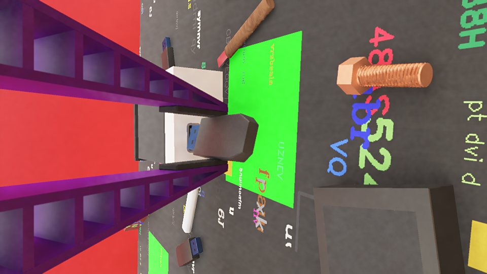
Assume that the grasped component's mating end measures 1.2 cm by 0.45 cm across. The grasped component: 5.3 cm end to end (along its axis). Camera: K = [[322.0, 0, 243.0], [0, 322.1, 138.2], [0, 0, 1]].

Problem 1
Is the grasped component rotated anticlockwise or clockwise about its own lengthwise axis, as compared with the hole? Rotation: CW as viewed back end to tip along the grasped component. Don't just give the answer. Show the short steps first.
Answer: Across its tip, its midline runs from (190, 149) to (196, 126)
Matched to the hole, that would run from (193, 149) to (193, 125)
So it's rolled about 15° clockwise
So: clockwise
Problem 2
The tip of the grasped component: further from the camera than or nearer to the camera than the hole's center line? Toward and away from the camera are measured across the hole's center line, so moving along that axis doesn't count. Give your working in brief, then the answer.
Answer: Tip at (193, 137), hole at (193, 137)
Gap along the axis ≈ 3.3 mm
Pushed straight in, it lands at (190, 137)
Its miss has a component of 3.2 px nearer to the camera
Scale that way ≈ 1.83 px/mm
Offset = 3.2 / 1.83 = 1.7 mm
So: nearer
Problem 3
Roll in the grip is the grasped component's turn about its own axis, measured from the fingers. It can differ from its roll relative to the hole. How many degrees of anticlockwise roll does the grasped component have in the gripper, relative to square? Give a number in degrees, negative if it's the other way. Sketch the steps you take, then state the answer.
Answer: Across its tip, its midline runs from (190, 149) to (196, 126)
Square in the fingers, that would run from (193, 149) to (193, 125)
So it's rolled about 15° clockwise
So: -15
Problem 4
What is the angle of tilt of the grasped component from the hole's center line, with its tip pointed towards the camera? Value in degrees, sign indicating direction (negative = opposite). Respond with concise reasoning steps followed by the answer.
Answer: Tip at (193, 137)
50 mm back along its center line: (246, 138)
If it were straight, that would be at (246, 138)
The difference has a component of 0.0 px further from the camera
At about 2.29 px/mm, that's 0.0 / 2.29 = 0.0 mm
Its back end leans asin(0.0 / 50) = 0° that way
So: 0
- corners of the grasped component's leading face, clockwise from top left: (192, 125), (200, 127), (194, 150), (186, 148)
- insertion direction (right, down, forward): [-0.53, 0.00, 0.85]
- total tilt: 0°
